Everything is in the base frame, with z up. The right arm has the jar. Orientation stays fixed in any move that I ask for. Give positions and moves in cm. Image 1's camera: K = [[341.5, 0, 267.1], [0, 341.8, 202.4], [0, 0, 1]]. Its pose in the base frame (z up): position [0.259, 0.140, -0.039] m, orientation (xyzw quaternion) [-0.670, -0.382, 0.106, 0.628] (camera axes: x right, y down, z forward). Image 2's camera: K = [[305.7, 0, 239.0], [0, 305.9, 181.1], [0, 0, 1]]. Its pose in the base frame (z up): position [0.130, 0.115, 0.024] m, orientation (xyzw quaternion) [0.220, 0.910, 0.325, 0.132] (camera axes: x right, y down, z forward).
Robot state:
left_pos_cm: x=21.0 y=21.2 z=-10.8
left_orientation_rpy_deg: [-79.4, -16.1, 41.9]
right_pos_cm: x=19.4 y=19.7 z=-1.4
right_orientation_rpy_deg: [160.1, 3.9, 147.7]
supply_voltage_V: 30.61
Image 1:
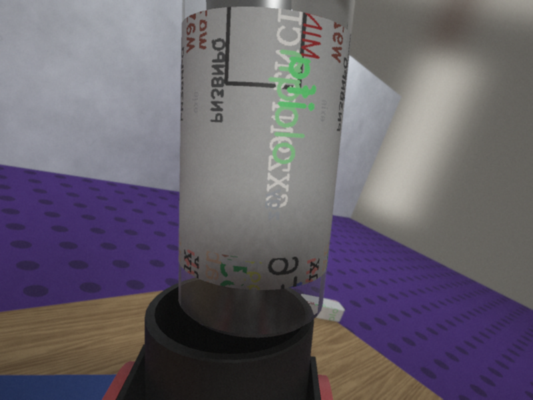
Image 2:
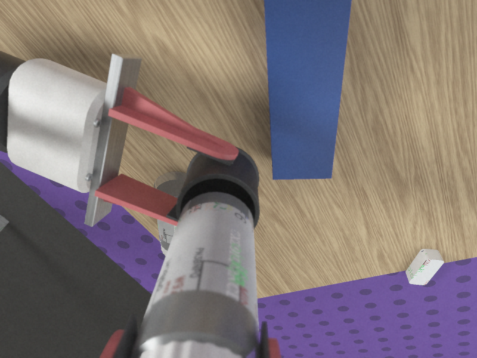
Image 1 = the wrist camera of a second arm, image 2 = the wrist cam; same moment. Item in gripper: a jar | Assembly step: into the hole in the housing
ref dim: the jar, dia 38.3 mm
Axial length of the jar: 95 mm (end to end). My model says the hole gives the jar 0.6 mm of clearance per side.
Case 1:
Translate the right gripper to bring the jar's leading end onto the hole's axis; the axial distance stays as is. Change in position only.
x=-0.3 y=-0.4 z=-0.1
